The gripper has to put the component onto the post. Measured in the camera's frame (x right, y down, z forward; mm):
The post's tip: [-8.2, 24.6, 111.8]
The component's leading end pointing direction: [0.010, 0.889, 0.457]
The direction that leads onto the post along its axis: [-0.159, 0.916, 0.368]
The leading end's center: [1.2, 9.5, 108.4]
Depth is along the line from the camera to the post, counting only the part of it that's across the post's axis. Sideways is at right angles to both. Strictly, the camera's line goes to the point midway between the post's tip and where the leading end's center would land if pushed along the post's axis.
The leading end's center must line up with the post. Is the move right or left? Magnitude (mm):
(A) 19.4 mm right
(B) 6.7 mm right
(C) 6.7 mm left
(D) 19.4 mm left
C

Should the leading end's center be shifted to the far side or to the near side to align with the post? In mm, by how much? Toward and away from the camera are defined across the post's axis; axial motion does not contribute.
near side, 2.9 mm

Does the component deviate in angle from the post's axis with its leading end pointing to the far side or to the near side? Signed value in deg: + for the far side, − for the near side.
6

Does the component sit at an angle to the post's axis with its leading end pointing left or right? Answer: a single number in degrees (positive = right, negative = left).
9
